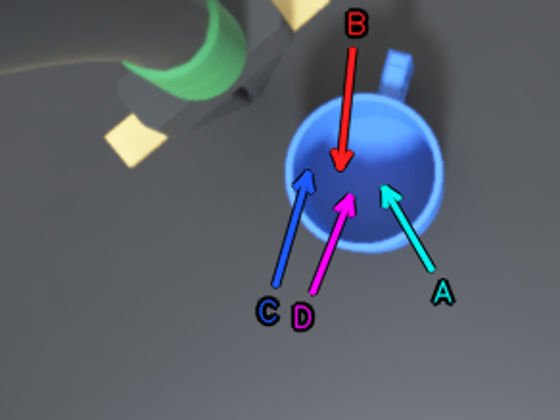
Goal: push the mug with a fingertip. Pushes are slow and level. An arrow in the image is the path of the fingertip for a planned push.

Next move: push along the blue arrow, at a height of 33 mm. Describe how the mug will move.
It slides, and turns clockwise by about 25° (seen from above).
